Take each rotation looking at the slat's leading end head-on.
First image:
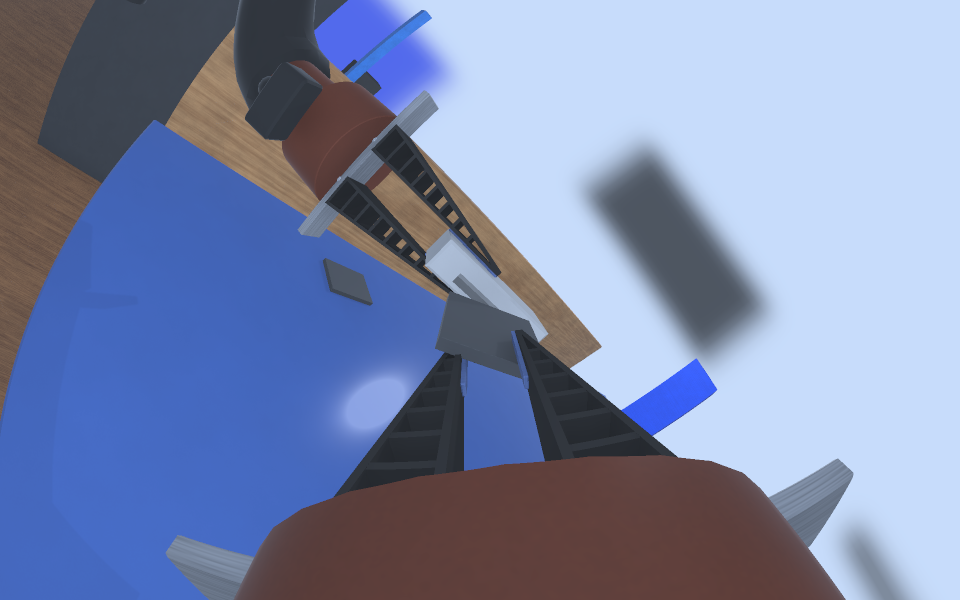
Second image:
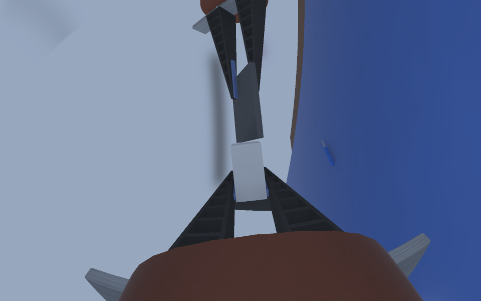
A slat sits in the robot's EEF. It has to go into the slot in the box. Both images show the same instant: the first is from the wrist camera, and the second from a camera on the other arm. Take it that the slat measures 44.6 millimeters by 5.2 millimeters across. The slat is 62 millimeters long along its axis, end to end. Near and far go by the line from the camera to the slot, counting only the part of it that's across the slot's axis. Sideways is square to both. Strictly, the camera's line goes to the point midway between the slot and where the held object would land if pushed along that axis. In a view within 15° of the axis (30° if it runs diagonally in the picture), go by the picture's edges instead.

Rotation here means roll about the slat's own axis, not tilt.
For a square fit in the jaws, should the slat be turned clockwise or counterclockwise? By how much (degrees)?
clockwise, 29 degrees

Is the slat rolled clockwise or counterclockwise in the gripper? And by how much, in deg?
counterclockwise, 29 degrees
